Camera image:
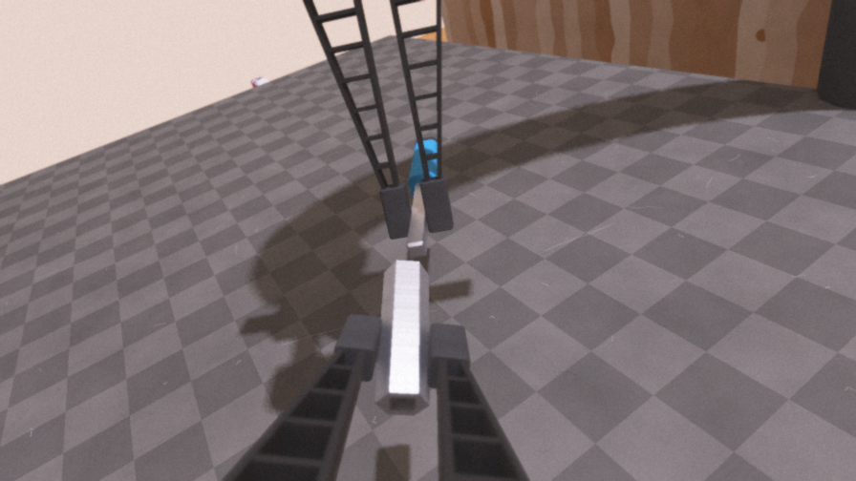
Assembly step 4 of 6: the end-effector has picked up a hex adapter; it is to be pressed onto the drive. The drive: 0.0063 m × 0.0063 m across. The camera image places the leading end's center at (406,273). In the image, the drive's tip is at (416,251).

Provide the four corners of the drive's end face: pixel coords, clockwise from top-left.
(407,246), (421,243), (424,256), (410,258)
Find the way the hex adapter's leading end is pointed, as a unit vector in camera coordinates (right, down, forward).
[-0.01, -0.71, 0.70]
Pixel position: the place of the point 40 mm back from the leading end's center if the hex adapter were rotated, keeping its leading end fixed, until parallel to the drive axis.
(395,357)
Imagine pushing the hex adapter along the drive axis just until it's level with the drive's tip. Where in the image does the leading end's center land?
(411,237)
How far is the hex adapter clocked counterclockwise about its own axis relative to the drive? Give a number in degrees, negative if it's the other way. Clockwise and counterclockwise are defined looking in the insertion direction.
-17
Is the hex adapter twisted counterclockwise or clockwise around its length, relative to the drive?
clockwise
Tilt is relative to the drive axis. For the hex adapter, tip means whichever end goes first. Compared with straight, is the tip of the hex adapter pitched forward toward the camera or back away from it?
The tip is pitched forward toward the camera.
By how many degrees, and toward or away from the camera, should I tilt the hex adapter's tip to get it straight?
17 degrees, away from the camera.
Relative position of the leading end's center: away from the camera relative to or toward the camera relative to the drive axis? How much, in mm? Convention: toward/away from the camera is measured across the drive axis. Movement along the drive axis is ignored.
toward, 5 mm
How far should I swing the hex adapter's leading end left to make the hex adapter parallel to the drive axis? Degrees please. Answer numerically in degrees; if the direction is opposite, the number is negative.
-4
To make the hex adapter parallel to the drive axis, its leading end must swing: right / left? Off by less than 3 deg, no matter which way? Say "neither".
right
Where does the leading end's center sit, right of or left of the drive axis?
left
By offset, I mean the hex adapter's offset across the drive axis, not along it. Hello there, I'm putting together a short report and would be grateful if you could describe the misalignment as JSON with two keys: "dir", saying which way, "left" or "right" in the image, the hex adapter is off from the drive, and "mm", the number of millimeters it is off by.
{"dir": "left", "mm": 2}
